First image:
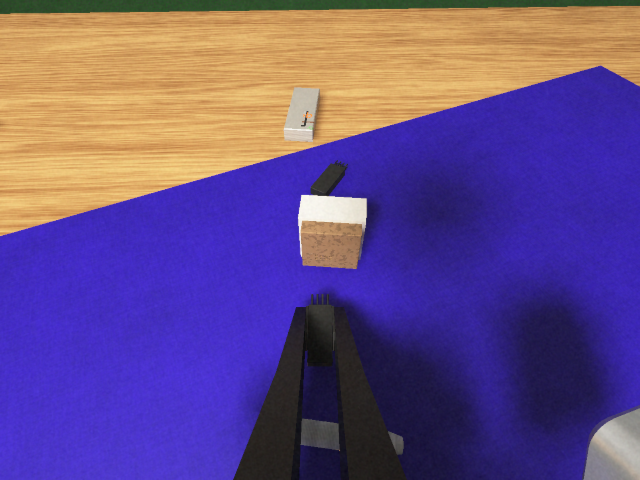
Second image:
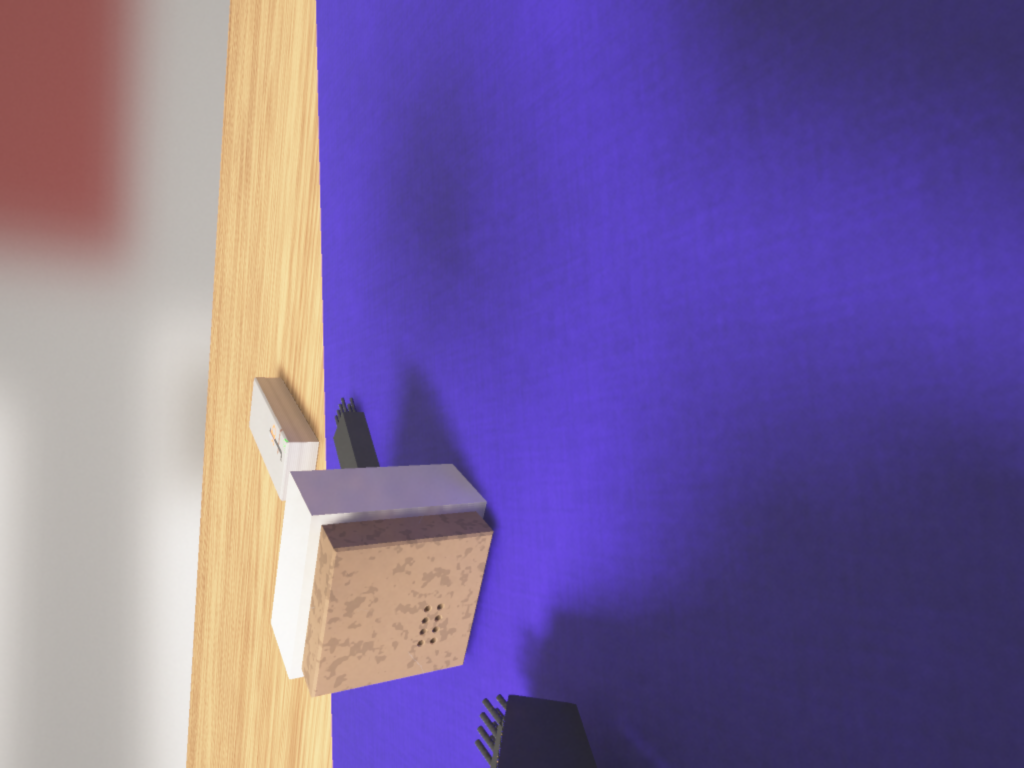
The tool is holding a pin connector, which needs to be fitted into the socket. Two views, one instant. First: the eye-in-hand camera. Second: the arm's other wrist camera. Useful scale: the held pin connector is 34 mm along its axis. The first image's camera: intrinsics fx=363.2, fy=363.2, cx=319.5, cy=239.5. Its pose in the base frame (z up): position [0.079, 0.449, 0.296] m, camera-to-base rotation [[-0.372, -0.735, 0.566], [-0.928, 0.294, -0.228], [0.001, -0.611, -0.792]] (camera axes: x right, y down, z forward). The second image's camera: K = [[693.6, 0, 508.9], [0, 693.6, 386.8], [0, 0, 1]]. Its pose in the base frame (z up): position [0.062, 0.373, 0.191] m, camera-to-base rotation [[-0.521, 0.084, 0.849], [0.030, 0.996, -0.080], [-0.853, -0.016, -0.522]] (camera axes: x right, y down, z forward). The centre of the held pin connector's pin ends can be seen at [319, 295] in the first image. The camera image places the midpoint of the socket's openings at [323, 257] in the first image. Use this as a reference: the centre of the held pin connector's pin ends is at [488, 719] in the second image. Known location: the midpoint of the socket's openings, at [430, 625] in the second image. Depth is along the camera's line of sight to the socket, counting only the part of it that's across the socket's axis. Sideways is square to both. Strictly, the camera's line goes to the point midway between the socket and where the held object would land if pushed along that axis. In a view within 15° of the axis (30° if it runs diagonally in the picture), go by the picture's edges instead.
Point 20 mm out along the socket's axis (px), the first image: [320, 290]
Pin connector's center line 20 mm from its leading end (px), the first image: [319, 334]
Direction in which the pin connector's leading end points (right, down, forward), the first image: [0.00, -0.81, 0.58]
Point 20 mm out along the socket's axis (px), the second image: [479, 705]
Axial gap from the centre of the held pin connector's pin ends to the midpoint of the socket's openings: 23 mm
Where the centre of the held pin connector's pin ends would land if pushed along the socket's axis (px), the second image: [430, 625]
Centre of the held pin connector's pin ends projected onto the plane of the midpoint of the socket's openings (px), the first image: [323, 257]

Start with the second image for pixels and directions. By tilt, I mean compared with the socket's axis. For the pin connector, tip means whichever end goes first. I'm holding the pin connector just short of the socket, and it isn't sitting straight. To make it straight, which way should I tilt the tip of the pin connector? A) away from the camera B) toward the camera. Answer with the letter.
B
